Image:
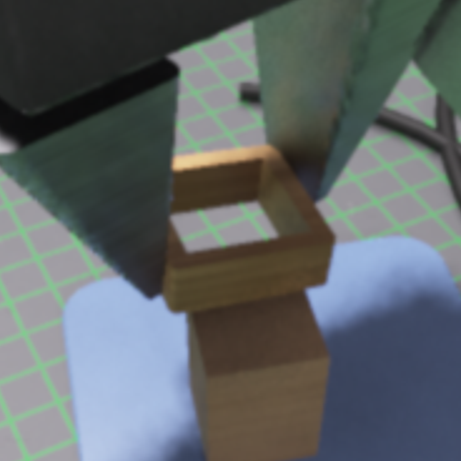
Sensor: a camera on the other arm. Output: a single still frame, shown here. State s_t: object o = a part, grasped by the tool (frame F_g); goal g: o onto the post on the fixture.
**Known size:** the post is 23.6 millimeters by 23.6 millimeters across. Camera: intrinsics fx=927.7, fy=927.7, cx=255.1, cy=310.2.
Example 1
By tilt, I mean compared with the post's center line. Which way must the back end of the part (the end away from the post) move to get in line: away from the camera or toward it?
Toward it

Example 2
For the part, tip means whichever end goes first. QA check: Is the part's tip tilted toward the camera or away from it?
The tip is tilted 5° toward the camera.

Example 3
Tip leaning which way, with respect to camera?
Toward the camera.

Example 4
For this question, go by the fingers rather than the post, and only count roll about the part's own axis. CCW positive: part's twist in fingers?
-21°

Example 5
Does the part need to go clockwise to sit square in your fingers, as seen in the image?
No

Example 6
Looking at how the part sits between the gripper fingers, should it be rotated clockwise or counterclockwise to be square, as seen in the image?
Counterclockwise

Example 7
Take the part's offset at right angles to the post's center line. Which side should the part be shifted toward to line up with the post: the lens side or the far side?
the lens side

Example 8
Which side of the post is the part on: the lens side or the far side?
the far side

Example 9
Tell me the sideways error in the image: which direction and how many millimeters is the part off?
Left, 6 mm

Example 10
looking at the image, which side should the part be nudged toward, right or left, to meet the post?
right

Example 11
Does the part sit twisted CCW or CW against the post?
It sits twisted 8° CCW.

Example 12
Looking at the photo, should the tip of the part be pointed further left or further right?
It should be pointed further right.

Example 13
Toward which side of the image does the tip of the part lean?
Left

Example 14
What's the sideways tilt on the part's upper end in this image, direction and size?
Right, 5°
